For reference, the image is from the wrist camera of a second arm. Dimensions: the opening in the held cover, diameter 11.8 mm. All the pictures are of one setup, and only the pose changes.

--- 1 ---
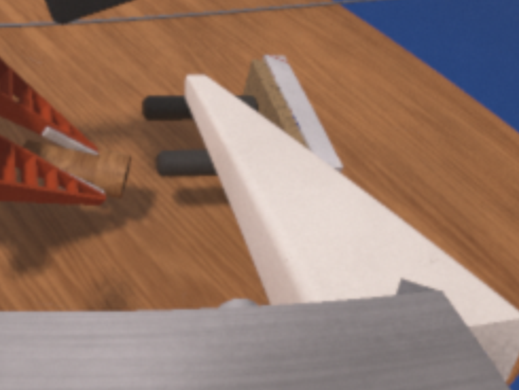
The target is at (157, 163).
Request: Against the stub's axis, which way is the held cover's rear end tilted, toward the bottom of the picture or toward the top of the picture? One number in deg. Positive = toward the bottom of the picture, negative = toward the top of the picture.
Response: -14

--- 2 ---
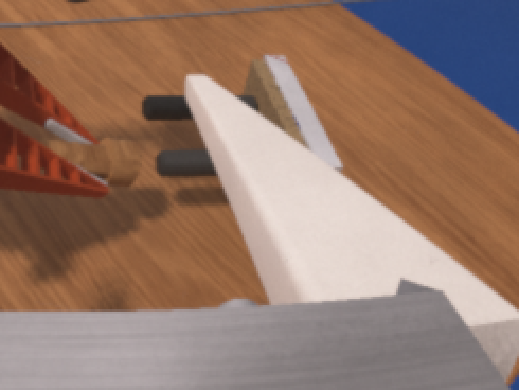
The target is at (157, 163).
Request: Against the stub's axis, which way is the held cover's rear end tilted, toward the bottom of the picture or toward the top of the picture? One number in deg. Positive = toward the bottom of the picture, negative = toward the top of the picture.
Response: -6

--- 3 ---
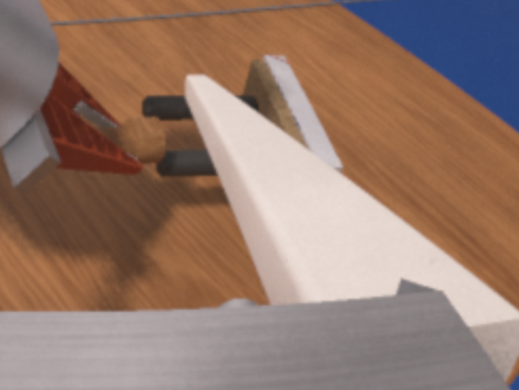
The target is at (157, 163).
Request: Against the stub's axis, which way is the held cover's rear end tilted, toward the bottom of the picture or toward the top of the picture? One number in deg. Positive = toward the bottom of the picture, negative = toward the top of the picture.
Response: 3

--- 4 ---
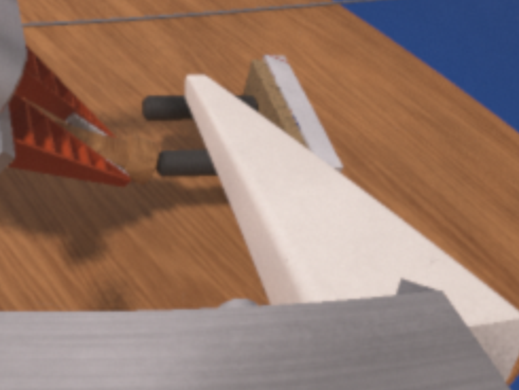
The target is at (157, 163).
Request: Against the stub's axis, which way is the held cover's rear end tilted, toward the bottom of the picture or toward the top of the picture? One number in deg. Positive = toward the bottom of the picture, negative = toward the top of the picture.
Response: -17

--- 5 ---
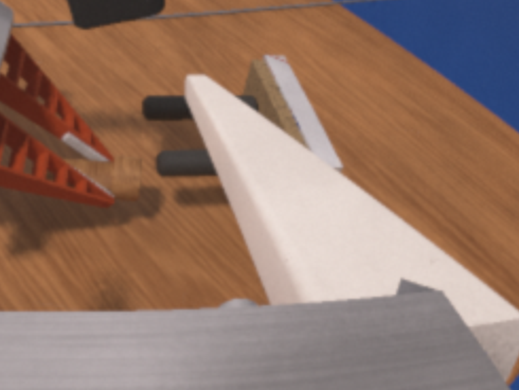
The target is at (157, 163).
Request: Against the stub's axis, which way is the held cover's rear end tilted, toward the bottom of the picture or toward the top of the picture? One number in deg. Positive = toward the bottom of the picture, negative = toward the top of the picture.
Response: -6

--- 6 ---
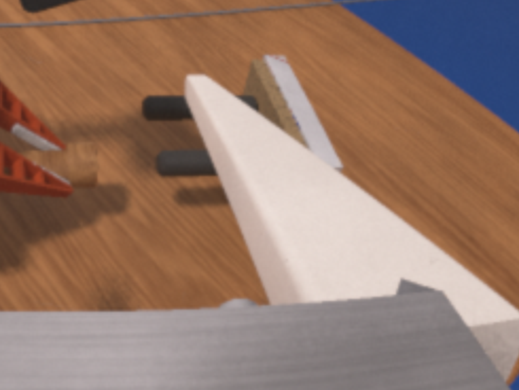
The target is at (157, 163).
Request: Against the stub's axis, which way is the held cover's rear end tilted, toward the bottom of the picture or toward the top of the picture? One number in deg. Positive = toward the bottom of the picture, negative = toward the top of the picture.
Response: 0
